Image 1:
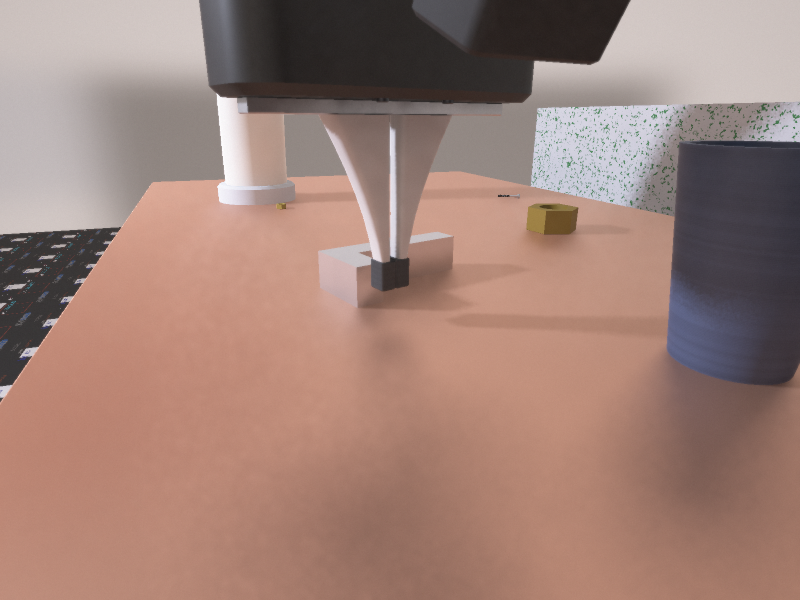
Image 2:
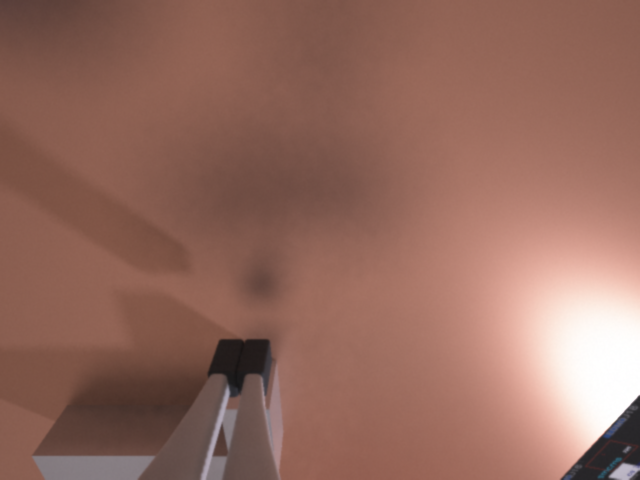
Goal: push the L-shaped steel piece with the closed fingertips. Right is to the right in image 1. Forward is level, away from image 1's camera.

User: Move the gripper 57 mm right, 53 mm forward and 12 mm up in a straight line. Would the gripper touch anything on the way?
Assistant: No
